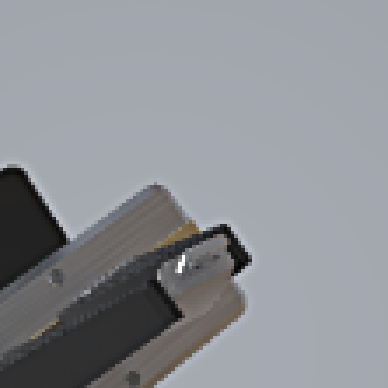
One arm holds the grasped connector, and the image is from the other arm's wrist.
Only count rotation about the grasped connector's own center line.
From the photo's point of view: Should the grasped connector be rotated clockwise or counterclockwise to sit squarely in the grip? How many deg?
counterclockwise, 11°
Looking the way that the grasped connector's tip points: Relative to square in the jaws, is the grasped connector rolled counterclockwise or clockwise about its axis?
counterclockwise
